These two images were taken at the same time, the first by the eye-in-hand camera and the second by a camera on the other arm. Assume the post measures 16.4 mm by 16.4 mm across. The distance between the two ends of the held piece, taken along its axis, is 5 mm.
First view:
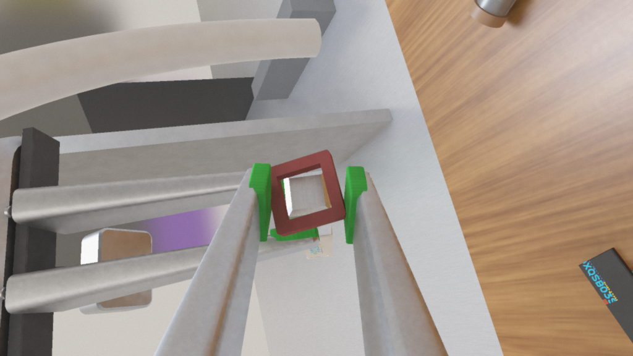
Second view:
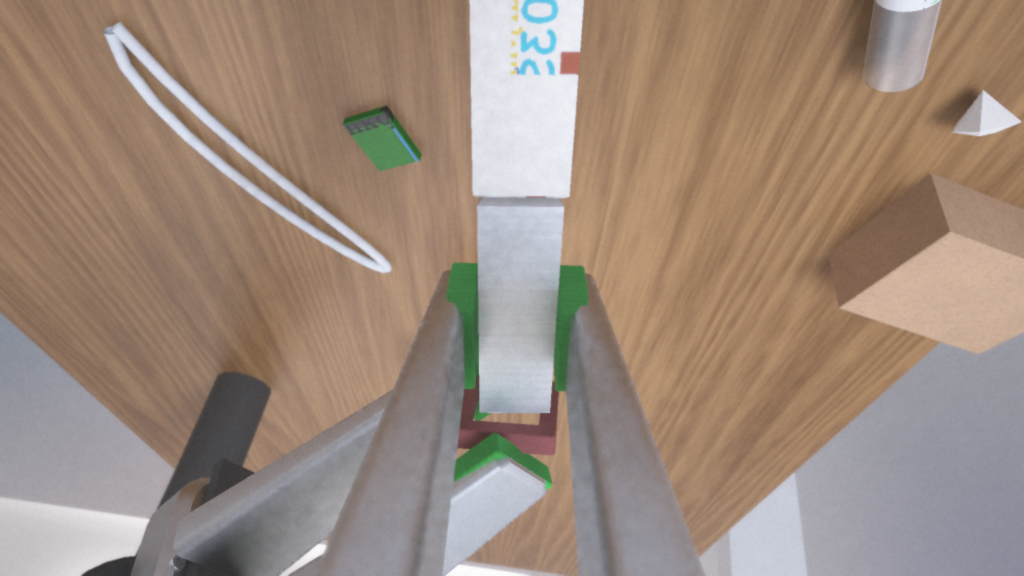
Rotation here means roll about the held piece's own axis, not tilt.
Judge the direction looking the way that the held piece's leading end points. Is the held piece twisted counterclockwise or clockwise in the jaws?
Counterclockwise

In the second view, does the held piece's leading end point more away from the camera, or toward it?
Toward

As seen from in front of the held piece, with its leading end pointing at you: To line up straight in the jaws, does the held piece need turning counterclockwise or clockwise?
Counterclockwise
